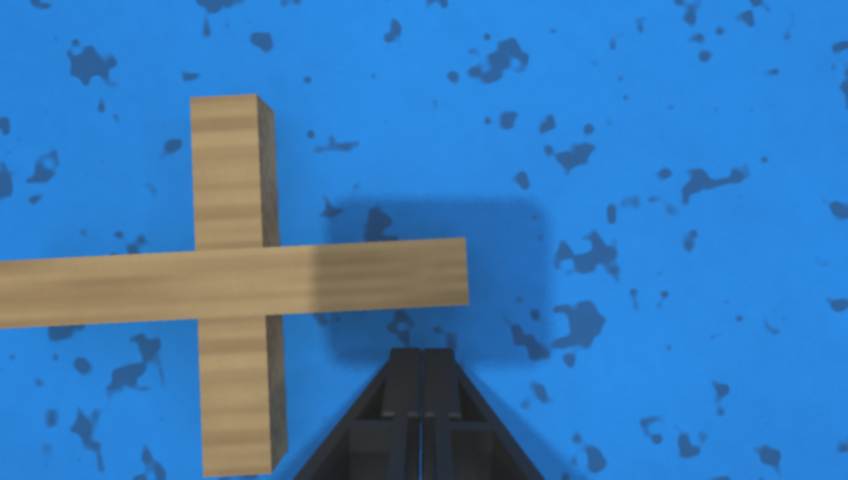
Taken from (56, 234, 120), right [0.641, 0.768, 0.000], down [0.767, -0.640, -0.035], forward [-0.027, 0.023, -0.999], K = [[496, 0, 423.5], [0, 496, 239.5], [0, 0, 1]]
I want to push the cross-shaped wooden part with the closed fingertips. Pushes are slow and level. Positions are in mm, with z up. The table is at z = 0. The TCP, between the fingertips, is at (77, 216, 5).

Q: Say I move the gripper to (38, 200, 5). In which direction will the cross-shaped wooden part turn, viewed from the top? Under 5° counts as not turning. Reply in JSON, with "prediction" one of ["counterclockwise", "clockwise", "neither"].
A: {"prediction": "neither"}

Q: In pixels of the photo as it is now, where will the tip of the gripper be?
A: (261, 293)
